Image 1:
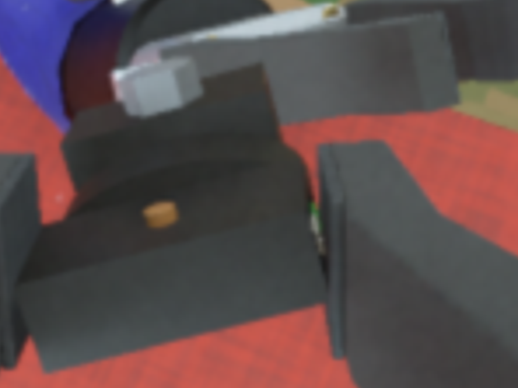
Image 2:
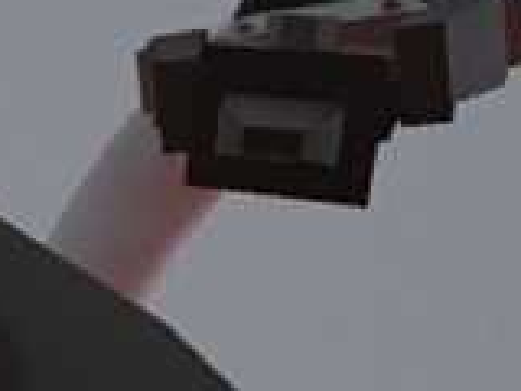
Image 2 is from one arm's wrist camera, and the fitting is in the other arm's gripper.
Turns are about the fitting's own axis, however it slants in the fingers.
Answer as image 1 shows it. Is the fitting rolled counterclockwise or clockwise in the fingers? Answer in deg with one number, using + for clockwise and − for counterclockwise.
-13
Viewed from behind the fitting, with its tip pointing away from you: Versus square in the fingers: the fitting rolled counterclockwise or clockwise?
counterclockwise
